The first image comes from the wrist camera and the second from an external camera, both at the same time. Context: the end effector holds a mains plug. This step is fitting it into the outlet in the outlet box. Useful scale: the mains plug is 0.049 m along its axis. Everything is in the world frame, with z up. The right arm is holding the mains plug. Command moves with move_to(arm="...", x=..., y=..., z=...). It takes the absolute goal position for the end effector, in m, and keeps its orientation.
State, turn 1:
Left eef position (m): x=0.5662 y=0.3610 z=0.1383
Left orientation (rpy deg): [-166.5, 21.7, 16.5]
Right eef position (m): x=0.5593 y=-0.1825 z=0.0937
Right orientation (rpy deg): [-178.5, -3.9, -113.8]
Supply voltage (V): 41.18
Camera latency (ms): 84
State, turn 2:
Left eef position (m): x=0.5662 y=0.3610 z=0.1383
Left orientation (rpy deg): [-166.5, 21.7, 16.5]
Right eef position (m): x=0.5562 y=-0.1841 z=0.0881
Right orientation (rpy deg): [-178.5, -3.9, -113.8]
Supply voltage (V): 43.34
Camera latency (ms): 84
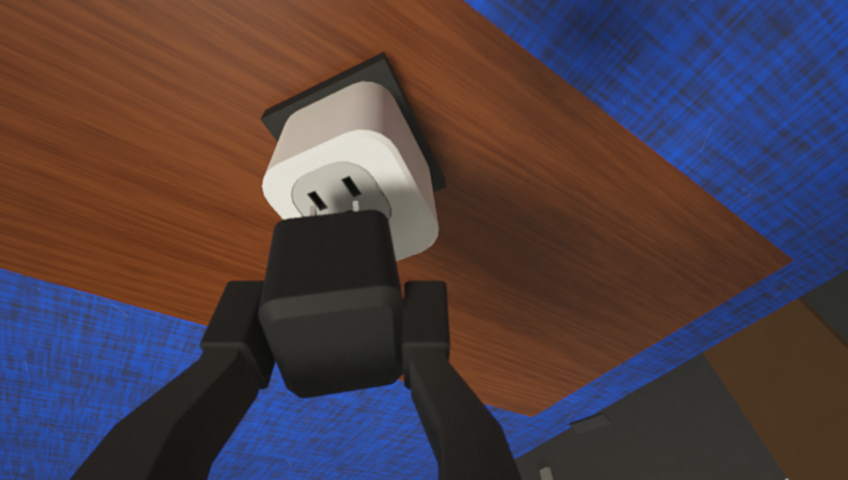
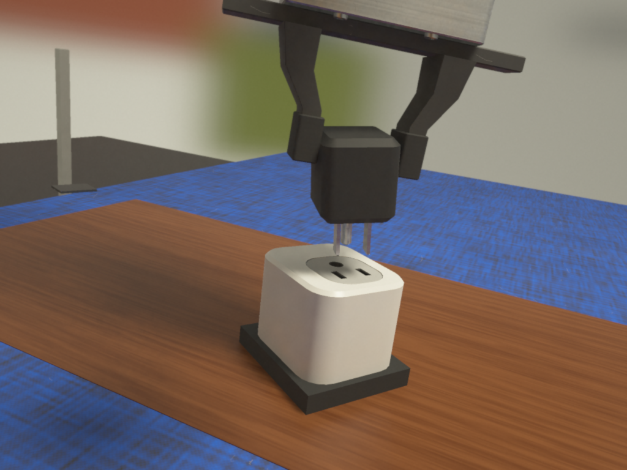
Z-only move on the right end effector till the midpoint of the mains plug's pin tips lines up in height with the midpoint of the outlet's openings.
move_to(arm="right", x=0.5562, y=-0.1841, z=0.0786)
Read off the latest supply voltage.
43.34 V
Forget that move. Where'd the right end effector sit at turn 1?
x=0.5593 y=-0.1825 z=0.0937
